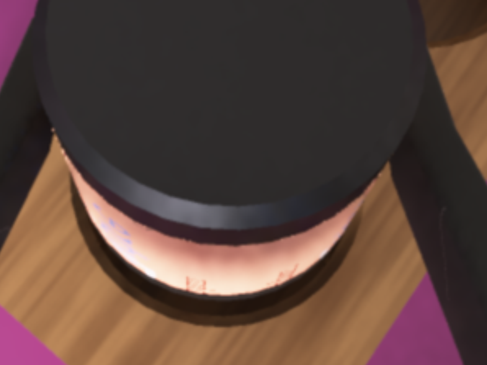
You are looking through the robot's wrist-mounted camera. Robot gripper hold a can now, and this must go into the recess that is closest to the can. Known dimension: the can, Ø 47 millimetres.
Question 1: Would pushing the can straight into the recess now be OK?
Yes. It's lined up and straight, so slide it straight in.

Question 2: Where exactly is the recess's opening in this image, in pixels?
(215, 171)

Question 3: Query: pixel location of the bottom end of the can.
(216, 157)

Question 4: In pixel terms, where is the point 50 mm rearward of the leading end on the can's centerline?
(224, 43)

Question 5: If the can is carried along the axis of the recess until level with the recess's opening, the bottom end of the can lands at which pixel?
(215, 170)
